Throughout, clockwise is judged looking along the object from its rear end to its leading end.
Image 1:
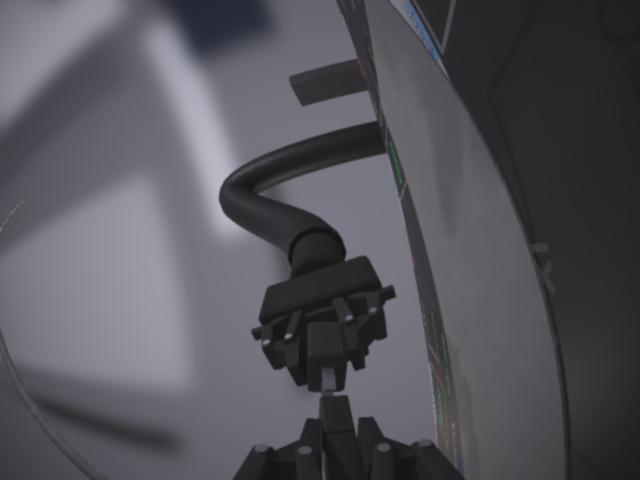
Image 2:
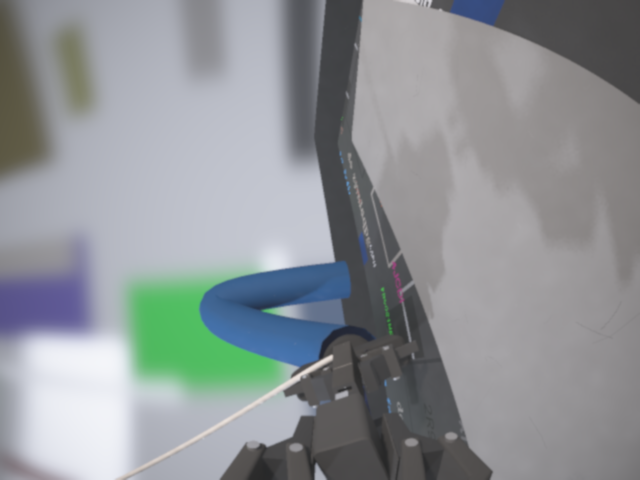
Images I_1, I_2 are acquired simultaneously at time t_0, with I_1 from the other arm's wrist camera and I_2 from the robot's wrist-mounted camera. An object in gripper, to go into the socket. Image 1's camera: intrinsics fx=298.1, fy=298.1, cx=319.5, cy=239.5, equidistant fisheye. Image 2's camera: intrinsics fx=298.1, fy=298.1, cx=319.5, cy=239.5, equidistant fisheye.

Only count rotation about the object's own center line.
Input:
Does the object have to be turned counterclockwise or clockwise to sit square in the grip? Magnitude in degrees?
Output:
clockwise, 21°
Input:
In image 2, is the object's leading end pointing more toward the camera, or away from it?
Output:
away
